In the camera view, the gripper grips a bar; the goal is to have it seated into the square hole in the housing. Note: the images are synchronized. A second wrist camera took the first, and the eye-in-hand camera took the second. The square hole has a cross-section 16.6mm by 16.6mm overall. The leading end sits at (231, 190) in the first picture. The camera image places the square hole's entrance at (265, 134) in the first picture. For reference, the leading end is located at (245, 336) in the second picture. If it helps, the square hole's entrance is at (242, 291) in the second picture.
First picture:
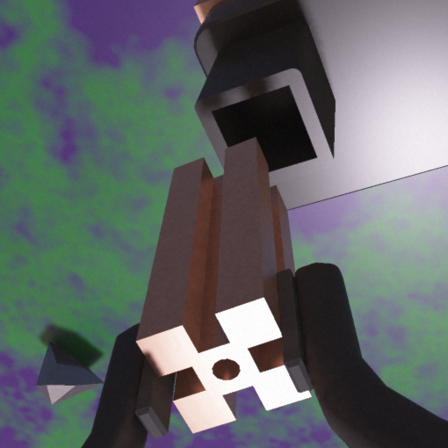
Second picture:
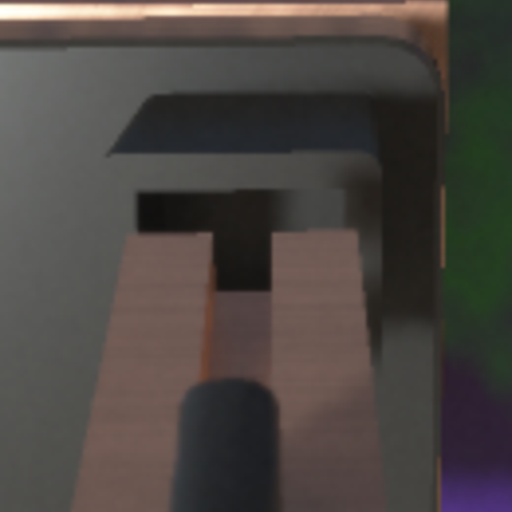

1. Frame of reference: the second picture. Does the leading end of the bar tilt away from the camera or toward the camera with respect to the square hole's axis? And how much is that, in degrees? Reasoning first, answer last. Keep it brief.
Leading end at (245, 336)
10 mm back along its center line: (243, 405)
If it were straight, that would be at (236, 383)
The difference has a component of 21.3 px away from the camera
At about 15.21 px/mm, that's 21.3 / 15.21 = 1.4 mm
Its back end leans asin(1.4 / 10) = 8° that way, so its leading end points toward the camera
Answer: toward, 8°

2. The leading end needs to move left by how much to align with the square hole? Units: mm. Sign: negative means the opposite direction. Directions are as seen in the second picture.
0.9

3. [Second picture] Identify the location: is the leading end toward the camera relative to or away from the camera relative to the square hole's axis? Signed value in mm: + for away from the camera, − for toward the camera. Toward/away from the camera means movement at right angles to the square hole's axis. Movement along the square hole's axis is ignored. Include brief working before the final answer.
The second picture: leading end at (245, 336), square hole at (242, 291)
The first picture: leading end at (231, 190), square hole at (265, 134)
Let g be the gap along the axis, d the offset away from the second picture's camera, and s the offset to the right in the second picture
s ≈ 0.9 mm
In the second picture it looks 2.9 mm out along the axis: 0.27 g + 0.96 d - 0.01 s = 2.9
In the first picture it looks 10.5 mm out along the axis: 0.45 g - 0.3 d - 0.84 s = 10.5
Solving: g = 22.8 mm, d = -3.4 mm
Answer: -3.4

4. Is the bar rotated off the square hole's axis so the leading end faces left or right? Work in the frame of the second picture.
left
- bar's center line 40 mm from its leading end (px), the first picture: (227, 334)
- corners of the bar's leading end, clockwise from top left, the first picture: (173, 168), (255, 137), (287, 211), (209, 239)
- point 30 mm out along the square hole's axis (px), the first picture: (246, 216)
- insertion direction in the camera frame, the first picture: [0.11, -0.56, 0.82]
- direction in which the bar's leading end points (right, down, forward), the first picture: [-0.02, -0.48, 0.88]
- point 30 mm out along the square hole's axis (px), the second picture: (213, 416)
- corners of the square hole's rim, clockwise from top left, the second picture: (134, 190), (344, 189), (345, 388), (144, 389)
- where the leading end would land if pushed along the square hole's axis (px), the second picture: (262, 253)
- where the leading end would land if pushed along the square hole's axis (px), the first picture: (247, 132)
